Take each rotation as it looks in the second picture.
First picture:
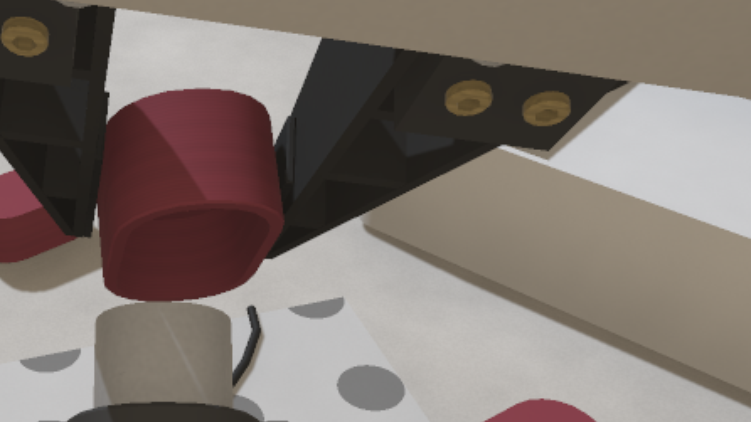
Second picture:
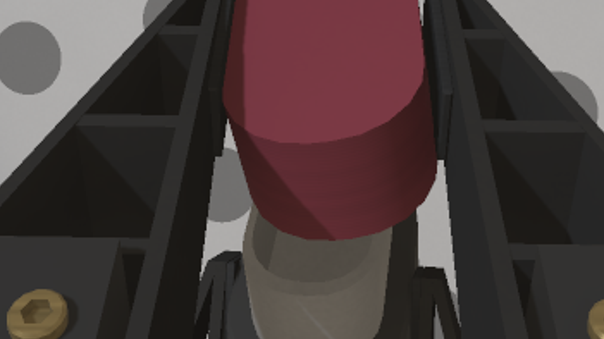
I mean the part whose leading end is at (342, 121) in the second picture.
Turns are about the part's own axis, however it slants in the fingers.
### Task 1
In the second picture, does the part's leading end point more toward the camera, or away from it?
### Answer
Away
